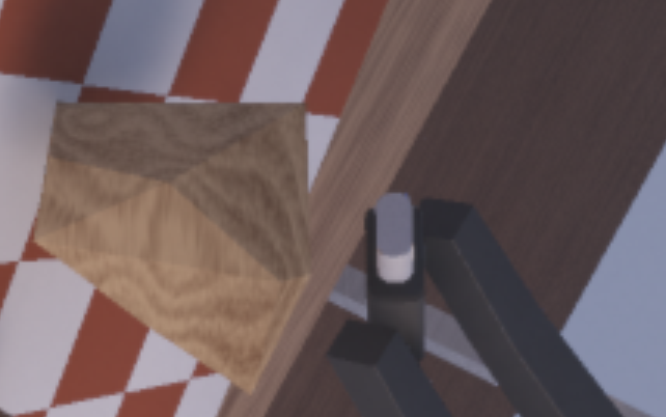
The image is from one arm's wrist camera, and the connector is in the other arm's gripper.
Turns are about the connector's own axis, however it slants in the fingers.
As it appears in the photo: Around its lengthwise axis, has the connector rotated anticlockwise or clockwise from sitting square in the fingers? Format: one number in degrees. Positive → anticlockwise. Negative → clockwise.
30
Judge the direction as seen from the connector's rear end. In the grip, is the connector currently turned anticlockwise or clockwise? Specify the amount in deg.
Clockwise, 30°
